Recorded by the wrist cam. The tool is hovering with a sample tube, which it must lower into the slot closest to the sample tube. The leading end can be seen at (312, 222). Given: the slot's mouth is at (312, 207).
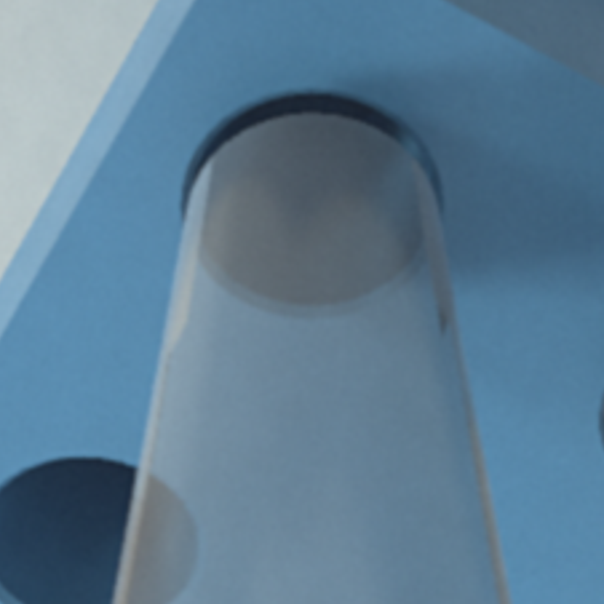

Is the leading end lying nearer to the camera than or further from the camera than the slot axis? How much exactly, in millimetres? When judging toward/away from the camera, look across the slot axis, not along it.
nearer, 2.4 mm

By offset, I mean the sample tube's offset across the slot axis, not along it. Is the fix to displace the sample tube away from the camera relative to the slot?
Yes

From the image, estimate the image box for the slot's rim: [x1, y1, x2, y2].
[190, 98, 433, 310]

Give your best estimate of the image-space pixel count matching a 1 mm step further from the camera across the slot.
7.8

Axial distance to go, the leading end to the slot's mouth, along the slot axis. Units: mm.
7.0 mm

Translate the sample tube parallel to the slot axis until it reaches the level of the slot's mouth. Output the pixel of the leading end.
(312, 188)
